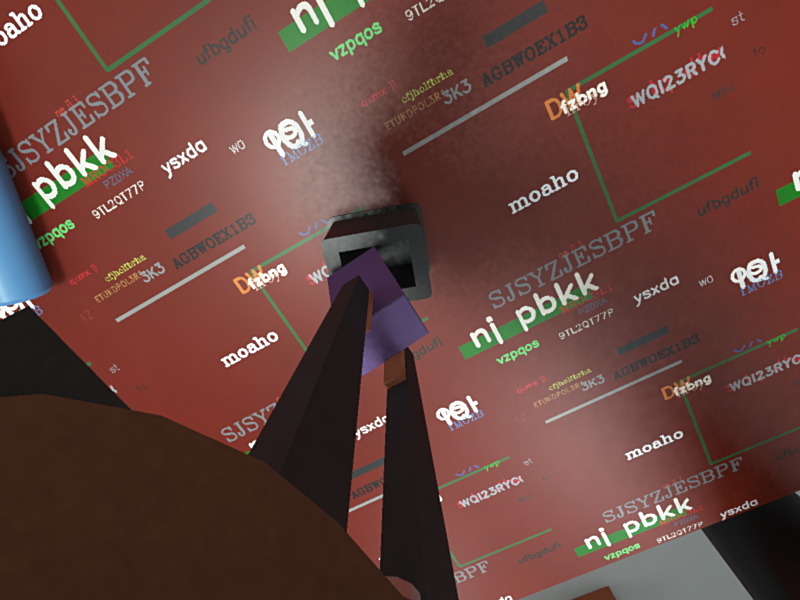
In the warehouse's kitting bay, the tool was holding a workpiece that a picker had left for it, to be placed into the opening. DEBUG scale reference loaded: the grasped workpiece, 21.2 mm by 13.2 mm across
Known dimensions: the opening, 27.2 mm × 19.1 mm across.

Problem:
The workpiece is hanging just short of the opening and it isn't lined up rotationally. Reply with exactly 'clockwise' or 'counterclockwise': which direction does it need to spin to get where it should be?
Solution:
clockwise
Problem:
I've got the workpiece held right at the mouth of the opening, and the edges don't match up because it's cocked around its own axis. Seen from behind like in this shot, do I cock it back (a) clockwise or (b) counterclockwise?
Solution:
a
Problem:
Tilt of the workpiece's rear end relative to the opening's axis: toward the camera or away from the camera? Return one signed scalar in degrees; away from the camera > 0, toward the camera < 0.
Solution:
-4
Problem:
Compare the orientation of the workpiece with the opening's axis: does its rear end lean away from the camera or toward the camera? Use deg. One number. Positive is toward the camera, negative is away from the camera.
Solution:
4
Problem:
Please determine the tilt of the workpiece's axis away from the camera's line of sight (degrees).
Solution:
16°
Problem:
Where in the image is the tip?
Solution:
(359, 275)
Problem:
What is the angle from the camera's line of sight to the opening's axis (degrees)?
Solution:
18°
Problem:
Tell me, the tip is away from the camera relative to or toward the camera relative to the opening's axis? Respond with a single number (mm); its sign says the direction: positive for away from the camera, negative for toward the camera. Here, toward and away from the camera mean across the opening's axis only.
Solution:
2
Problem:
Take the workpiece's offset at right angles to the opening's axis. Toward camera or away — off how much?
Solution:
2 mm away from the camera.
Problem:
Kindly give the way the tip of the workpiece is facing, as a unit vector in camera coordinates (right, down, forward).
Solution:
[-0.18, -0.31, 0.93]
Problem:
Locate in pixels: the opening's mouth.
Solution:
(378, 269)
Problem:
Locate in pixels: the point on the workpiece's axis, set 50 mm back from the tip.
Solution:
(377, 321)
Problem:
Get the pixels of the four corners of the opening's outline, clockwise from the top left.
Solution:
(338, 252), (408, 240), (416, 286), (349, 297)
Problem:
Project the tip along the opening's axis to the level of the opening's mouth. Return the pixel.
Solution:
(360, 272)
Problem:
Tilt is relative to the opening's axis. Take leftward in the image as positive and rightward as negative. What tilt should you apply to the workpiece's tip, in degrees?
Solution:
-9°
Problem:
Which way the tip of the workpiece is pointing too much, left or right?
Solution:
It points too much to the left.
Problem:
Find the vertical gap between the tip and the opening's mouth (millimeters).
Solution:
4 mm
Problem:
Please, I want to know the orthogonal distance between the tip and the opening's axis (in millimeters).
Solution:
7 mm
